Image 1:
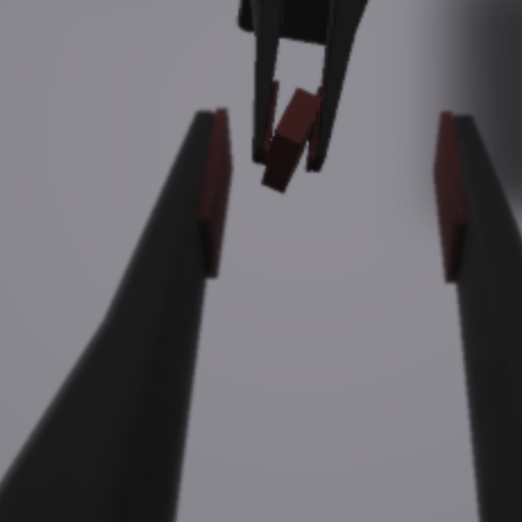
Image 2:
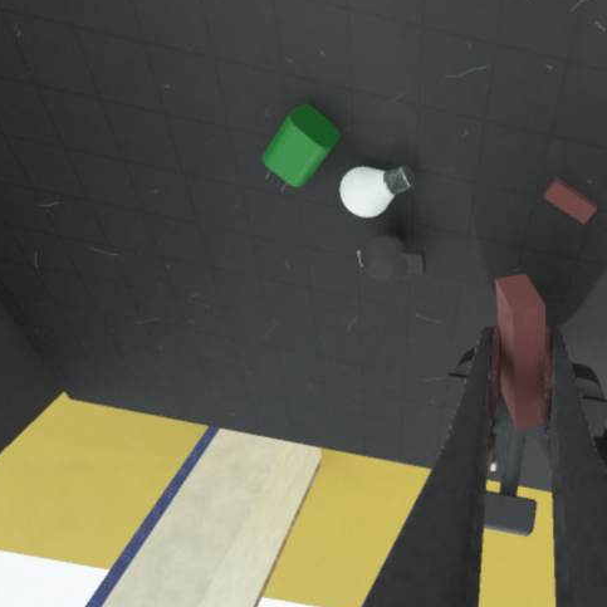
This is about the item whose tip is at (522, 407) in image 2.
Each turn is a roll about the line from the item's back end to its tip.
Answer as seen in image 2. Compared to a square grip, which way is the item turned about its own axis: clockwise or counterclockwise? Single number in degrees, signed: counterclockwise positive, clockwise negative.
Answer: 17.0

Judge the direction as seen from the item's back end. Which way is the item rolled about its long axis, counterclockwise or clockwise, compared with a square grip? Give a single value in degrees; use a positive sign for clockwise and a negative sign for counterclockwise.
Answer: -17.0
